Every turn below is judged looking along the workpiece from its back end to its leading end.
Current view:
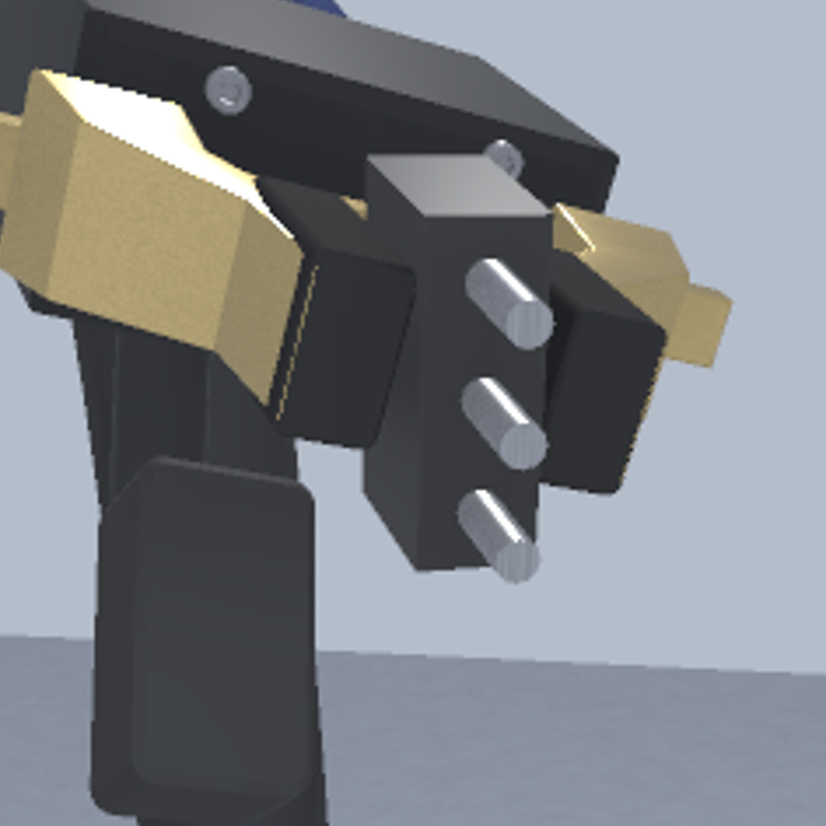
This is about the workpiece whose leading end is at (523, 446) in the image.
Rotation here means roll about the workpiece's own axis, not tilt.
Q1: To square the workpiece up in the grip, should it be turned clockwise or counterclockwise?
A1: Counterclockwise

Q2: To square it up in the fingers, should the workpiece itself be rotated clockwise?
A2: No
